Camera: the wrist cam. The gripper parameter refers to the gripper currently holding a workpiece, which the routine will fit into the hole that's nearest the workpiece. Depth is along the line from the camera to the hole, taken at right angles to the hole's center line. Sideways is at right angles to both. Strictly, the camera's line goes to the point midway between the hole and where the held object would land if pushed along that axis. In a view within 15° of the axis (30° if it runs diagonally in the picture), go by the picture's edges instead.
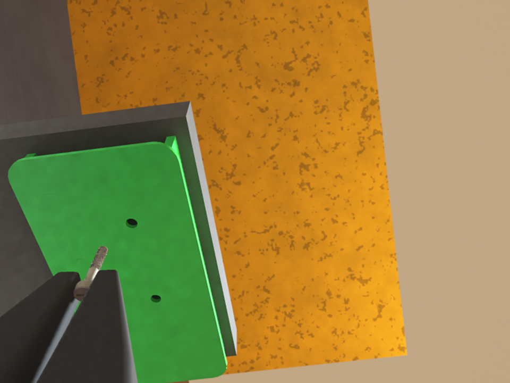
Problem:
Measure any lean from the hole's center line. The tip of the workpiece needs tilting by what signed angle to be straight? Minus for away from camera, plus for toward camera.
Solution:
+3°
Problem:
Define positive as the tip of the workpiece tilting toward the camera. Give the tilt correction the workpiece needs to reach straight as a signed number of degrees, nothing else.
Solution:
3
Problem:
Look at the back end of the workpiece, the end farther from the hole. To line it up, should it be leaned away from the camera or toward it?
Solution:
Away
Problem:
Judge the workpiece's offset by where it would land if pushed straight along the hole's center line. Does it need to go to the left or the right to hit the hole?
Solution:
right
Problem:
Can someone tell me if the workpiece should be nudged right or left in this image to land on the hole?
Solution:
It should be nudged right.
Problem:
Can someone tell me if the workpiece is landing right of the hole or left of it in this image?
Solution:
It's landing left of it.
